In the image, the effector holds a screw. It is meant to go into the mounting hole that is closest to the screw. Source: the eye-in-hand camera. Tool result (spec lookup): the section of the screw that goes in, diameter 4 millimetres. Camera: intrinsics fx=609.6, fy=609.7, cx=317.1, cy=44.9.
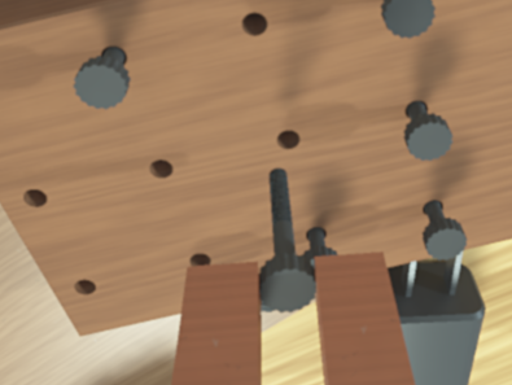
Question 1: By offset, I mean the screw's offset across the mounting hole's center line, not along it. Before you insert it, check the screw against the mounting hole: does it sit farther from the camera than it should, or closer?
Farther
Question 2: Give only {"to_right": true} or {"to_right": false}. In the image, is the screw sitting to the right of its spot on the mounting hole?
{"to_right": false}
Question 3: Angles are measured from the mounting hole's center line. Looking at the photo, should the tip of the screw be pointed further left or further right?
It should be pointed further right.
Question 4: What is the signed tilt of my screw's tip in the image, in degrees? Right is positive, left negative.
-2°
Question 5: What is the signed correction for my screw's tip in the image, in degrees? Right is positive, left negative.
2°
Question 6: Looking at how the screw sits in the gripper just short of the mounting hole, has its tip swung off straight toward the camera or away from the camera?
Its tip has swung 2° away from the camera.
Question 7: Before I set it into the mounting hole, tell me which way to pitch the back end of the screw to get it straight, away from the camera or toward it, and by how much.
Away from the camera by 2°
